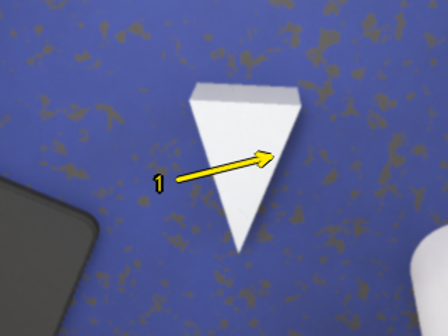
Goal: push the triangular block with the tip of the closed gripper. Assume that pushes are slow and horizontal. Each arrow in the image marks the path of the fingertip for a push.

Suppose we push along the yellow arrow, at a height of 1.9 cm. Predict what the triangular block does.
It slides, and turns counterclockwise by about 45° (seen from above).
